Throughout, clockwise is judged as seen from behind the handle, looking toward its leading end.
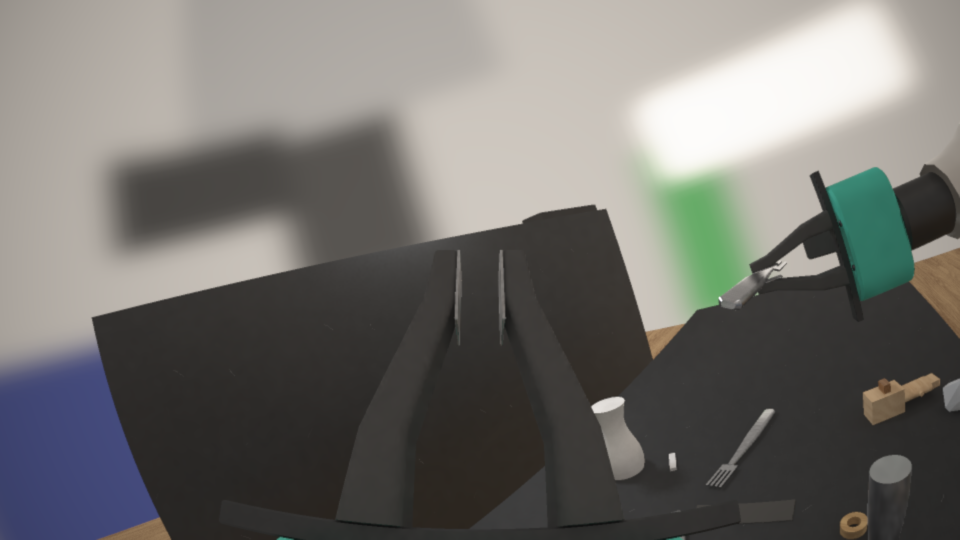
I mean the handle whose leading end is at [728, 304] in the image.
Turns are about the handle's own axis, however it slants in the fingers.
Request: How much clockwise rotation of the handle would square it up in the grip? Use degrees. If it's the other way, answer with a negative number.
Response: 28
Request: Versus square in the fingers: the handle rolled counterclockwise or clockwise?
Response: counterclockwise
